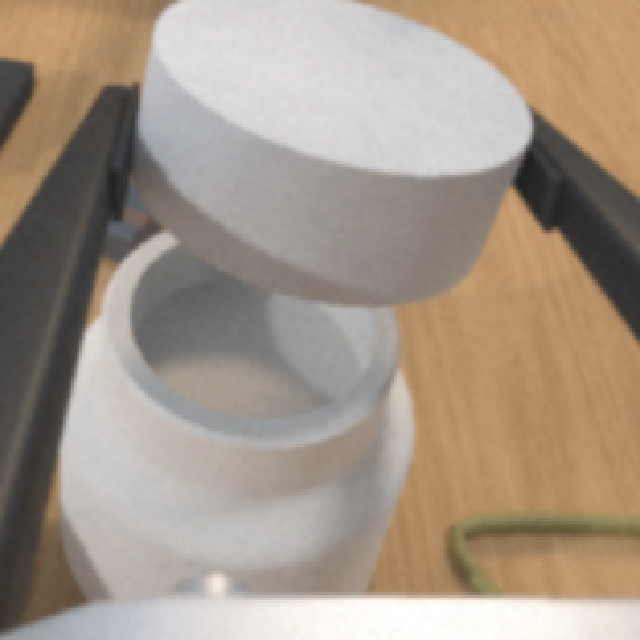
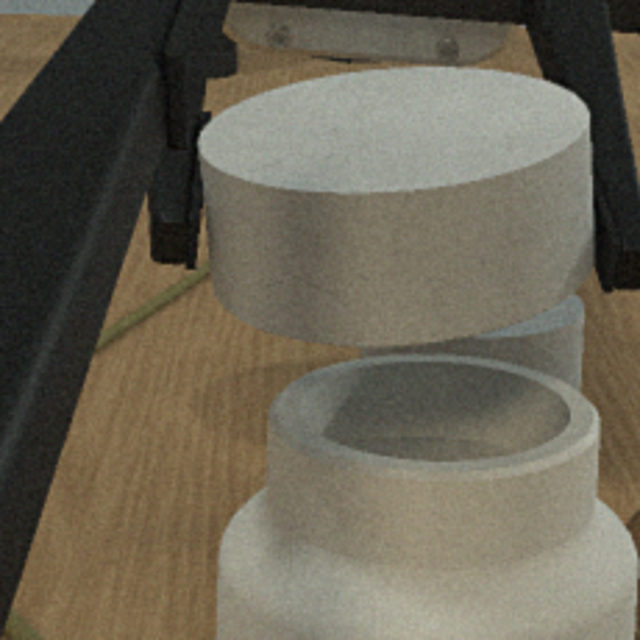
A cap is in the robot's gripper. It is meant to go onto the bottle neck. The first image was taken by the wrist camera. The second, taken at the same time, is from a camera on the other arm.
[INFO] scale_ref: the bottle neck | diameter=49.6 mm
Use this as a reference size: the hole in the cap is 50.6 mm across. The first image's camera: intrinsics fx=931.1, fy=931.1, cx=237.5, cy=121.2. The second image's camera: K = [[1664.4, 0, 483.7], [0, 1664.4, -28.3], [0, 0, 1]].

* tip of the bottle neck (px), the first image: (253, 314)
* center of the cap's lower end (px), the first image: (307, 187)
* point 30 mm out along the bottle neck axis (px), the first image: (276, 173)
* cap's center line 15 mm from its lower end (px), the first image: (332, 103)
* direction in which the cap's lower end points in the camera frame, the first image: [-0.21, 0.85, 0.48]
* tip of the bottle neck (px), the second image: (435, 407)
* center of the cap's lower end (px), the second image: (404, 262)
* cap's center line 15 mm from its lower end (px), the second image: (397, 164)
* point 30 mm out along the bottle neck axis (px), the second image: (442, 211)
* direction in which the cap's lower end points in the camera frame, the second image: [0.05, 0.97, 0.23]
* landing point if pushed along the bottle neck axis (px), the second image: (398, 420)
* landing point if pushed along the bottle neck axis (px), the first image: (286, 293)
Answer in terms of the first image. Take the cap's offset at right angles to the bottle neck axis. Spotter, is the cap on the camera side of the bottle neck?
No
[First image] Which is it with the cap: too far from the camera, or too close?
Too far from the camera, 6.0 mm.
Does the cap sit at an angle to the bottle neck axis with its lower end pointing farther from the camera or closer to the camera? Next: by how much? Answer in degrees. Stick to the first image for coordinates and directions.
7 degrees closer
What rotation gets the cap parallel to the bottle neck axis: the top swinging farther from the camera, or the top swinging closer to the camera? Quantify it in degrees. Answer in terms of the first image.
7 degrees closer
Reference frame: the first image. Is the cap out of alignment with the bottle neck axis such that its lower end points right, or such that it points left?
left
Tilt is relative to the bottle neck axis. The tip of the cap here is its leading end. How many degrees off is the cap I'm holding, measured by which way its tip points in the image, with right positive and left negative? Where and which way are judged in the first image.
-5°
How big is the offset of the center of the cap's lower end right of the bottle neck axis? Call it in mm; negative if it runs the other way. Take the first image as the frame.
4.9
